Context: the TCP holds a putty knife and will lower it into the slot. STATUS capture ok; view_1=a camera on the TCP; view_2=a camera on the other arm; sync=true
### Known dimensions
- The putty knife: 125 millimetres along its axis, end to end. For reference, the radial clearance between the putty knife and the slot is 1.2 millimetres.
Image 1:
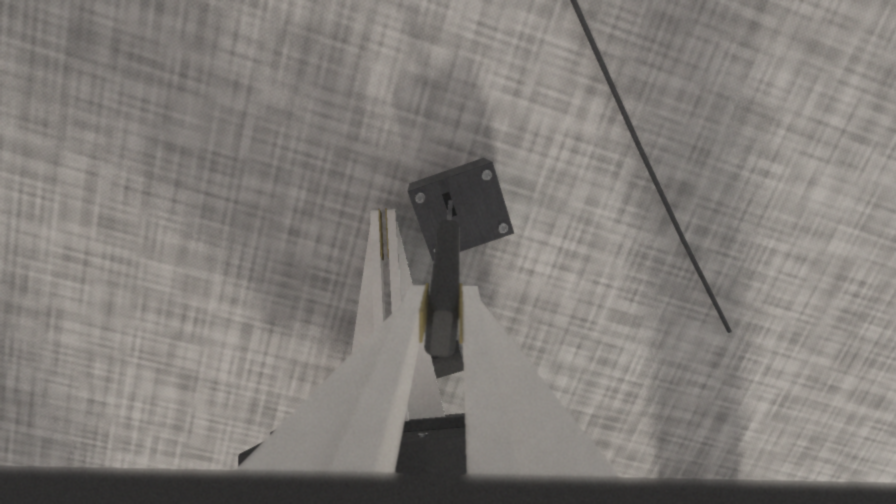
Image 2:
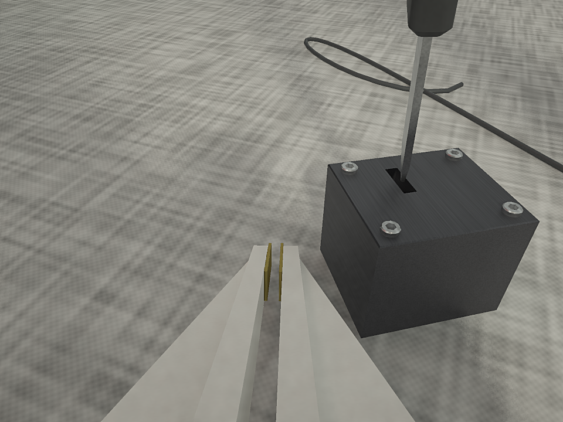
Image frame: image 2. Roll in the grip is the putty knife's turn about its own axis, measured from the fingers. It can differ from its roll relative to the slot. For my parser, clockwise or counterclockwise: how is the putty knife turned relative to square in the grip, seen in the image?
clockwise
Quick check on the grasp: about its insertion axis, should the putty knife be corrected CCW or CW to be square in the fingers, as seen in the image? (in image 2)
CCW
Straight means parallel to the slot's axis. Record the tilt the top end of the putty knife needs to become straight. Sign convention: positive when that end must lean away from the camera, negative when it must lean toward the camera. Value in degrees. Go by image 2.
9°
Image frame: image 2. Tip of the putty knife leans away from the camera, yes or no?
Yes
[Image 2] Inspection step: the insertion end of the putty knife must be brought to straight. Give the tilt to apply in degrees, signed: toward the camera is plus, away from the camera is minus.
9°
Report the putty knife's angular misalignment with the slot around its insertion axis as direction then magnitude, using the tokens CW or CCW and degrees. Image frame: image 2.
CW 24
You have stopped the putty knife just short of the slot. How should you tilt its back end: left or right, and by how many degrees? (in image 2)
Right, 2°
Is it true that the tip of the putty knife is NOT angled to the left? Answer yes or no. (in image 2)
yes
